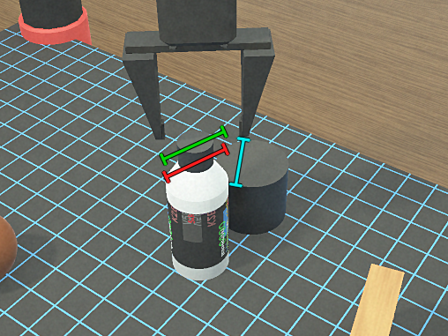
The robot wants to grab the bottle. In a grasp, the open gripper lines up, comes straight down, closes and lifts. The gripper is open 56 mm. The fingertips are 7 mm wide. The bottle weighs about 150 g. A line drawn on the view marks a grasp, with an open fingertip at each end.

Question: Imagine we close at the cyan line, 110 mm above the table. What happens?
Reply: The fingers miss it, and close on air.
